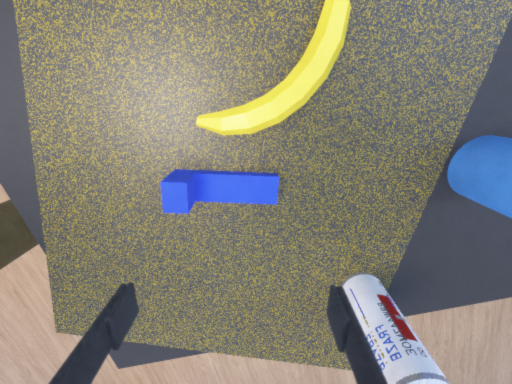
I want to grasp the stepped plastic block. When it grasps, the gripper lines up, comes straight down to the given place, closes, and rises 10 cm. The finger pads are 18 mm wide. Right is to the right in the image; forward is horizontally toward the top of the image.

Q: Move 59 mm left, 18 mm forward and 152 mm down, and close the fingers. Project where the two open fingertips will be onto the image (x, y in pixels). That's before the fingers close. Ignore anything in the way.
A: (142, 173) and (232, 174)

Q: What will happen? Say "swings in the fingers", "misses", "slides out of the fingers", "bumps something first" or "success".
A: success

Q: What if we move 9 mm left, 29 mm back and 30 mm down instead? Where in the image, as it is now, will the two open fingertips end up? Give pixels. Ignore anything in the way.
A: (151, 297) and (296, 299)

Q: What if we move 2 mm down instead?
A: (138, 294) and (326, 296)
